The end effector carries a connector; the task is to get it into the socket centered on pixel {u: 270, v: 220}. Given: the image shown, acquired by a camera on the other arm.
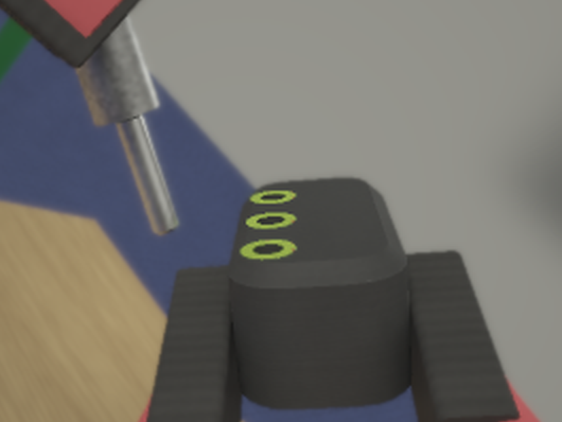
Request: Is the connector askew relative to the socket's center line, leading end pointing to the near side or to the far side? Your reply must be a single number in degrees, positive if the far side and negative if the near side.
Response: -2
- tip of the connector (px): (167, 231)
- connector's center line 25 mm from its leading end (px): (111, 67)
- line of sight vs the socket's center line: 72°
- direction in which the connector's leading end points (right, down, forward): [0.29, 0.92, 0.25]
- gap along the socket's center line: 0.4 mm
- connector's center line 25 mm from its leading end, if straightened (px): (145, 61)
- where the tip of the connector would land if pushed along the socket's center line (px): (167, 233)
